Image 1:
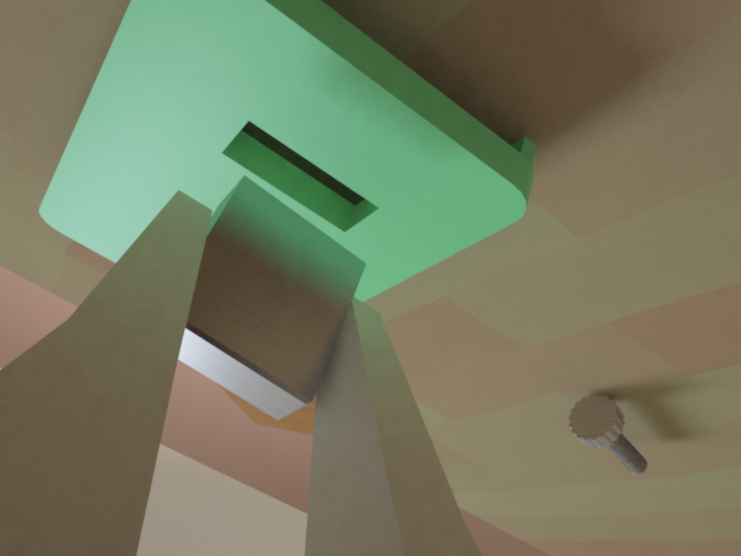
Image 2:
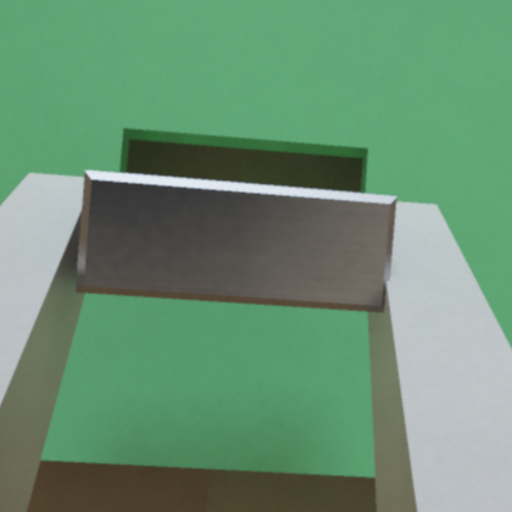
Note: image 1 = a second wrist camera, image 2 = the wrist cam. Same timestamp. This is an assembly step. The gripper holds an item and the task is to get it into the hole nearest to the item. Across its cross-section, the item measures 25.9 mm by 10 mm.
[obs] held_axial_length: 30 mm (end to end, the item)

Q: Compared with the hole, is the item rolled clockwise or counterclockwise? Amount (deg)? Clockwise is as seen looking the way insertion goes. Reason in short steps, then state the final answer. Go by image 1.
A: Across its leading end, its midline runs from (235, 190) to (349, 271)
Matched to the hole, that would run from (235, 190) to (349, 271)
So it's rolled about 0°
Answer: 0°
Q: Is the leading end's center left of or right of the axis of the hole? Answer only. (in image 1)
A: right
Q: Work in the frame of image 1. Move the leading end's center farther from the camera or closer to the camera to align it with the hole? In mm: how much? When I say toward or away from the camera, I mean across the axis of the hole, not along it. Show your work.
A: Leading end at (294, 231), hole at (300, 180)
Gap along the axis ≈ 14.3 mm
Pushed straight in, it lands at (321, 171)
Its miss has a component of 17.1 px closer to the camera
Scale that way ≈ 3.1 px/mm
Offset = 17.1 / 3.1 = 5.5 mm
Answer: farther, 5.5 mm
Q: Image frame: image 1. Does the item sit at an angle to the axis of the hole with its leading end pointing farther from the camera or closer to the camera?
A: farther
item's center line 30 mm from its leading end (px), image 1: (225, 368)
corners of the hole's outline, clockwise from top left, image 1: (248, 120), (379, 208), (344, 232), (221, 152)
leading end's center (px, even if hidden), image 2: (224, 228)
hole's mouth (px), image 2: (242, 192)
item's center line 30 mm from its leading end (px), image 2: (239, 243)
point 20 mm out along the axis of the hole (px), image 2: (241, 165)
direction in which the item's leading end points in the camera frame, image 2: [-0.18, -0.05, 0.98]
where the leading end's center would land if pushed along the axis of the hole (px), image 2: (227, 242)
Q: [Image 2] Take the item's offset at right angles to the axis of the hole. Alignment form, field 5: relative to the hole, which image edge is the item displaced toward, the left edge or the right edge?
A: Left edge
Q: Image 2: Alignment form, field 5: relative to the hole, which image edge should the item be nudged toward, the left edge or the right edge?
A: Right edge
